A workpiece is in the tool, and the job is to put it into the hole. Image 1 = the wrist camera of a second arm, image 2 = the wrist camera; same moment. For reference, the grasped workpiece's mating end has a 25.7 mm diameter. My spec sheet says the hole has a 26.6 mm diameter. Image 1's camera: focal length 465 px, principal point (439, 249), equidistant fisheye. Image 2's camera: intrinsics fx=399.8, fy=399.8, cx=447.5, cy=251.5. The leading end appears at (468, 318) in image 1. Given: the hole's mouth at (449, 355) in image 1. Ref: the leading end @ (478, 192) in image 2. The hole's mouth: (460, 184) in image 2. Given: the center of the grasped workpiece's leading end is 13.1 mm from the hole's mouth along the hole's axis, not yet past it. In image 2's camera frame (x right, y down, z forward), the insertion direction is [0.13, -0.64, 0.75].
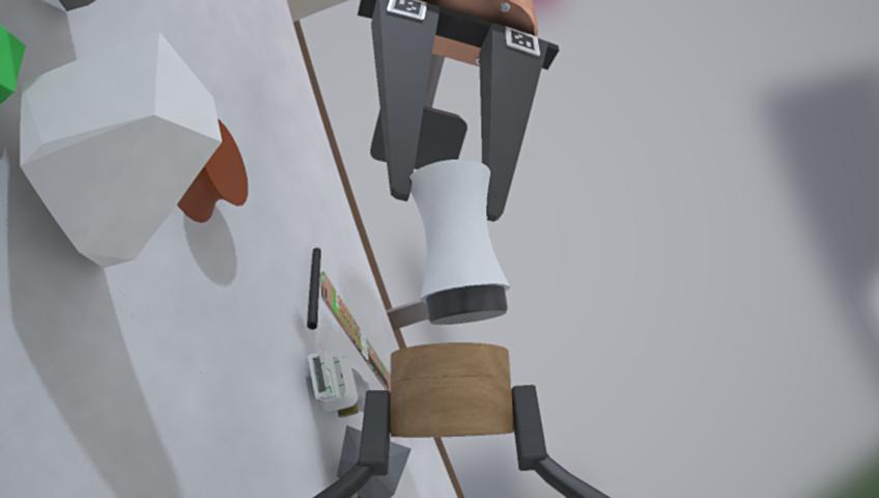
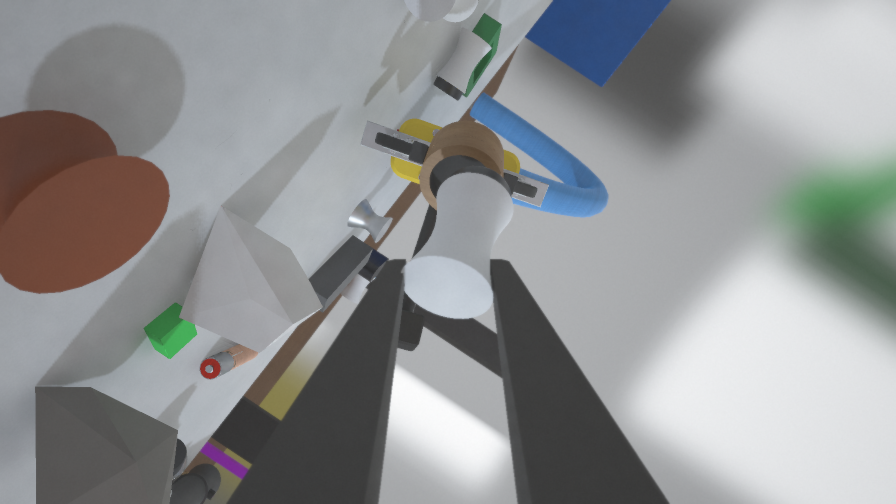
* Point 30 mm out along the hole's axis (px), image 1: (446, 261)
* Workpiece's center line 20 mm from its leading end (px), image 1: (460, 258)
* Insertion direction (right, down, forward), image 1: [0.03, 0.91, -0.41]
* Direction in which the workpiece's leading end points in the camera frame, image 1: [0.12, 0.95, -0.28]
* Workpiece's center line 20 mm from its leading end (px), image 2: (466, 227)
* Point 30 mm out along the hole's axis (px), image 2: (452, 227)
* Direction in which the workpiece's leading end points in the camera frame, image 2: [0.26, -0.70, 0.66]
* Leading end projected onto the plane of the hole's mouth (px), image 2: (480, 175)
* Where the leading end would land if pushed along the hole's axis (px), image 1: (470, 358)

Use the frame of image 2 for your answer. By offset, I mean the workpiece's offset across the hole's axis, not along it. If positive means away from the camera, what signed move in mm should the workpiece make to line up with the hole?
+5.4 mm

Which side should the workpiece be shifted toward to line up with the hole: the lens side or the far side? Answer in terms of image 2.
the far side

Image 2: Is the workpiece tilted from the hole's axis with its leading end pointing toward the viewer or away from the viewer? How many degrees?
7 degrees toward

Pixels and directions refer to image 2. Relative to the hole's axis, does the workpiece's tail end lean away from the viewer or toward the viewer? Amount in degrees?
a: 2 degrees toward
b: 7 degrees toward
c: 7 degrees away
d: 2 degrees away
c

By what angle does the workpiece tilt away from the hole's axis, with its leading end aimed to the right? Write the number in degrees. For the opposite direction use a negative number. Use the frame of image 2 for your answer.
7

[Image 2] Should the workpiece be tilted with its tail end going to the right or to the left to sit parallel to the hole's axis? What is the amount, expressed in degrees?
7 degrees right
